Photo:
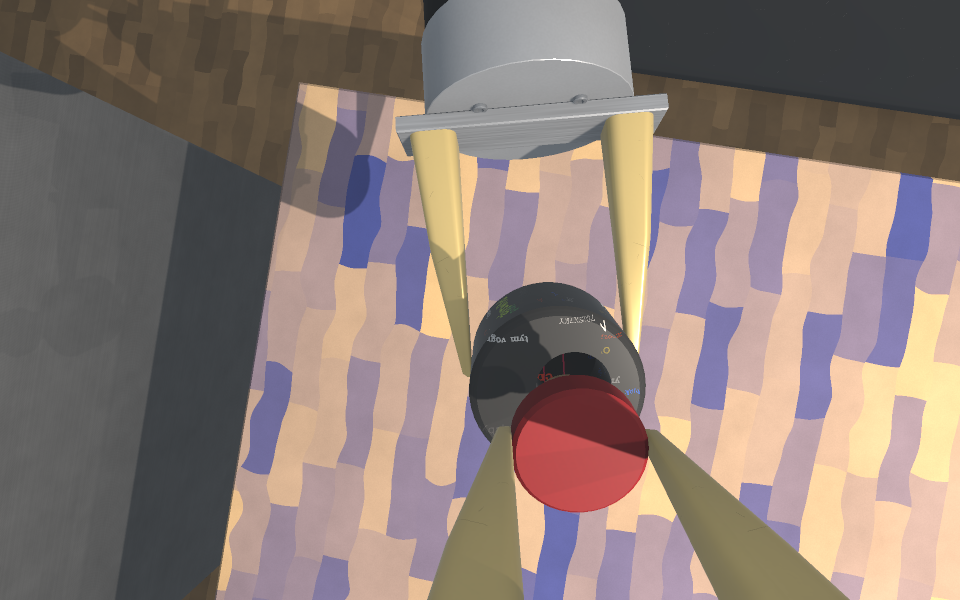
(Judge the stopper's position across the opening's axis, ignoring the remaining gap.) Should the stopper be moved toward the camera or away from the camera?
away from the camera
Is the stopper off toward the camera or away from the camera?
toward the camera
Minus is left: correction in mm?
3.6 mm
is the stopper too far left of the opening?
yes
